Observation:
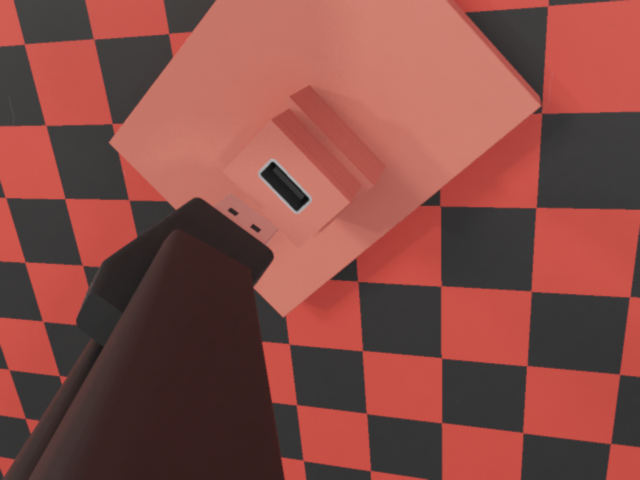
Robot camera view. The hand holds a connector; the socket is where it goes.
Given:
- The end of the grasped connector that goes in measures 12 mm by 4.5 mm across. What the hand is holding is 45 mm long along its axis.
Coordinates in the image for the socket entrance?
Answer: (285, 186)

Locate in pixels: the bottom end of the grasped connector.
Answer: (249, 218)

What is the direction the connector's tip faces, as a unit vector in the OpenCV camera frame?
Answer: [0.27, -0.38, 0.89]

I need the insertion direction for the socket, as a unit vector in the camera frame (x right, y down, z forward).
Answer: [0.28, -0.39, 0.87]

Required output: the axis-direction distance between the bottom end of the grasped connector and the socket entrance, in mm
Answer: 23.9

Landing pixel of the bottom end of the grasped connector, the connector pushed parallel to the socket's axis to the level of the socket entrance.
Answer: (289, 181)

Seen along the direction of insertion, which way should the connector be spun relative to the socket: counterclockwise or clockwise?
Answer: It should be spun clockwise.

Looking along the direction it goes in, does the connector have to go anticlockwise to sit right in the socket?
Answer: No

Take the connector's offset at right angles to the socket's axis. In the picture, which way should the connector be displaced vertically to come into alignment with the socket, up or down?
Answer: Down

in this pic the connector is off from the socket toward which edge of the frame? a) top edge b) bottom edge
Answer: a

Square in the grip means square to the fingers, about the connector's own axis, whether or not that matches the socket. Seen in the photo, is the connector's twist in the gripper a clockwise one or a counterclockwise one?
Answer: It's a counterclockwise twist.

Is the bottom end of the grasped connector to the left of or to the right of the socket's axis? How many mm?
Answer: 1.1 mm right

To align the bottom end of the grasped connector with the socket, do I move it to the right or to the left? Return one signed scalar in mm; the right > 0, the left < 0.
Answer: -1.1
